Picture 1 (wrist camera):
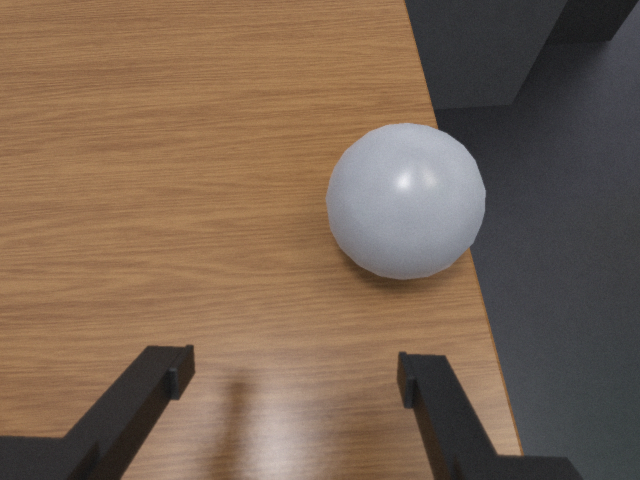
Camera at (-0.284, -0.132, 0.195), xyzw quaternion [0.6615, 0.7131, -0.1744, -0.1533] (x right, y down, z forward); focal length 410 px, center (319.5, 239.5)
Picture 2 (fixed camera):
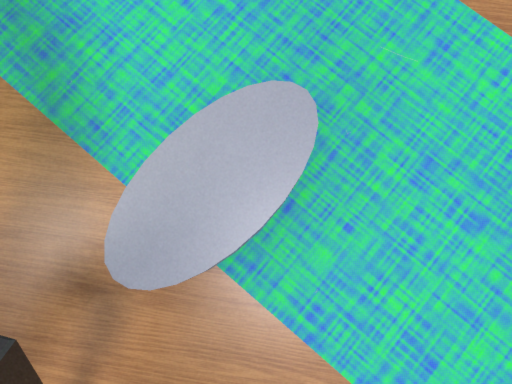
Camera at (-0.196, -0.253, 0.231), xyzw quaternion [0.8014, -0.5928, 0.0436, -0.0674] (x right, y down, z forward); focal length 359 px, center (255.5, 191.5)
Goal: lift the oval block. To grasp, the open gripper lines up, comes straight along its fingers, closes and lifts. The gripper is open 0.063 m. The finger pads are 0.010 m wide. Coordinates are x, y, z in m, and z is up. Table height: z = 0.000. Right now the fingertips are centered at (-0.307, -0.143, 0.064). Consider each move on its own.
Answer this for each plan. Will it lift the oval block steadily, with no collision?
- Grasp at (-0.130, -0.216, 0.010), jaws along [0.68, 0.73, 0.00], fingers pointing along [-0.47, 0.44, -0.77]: No.
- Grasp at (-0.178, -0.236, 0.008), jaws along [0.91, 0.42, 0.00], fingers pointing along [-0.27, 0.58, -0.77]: No.
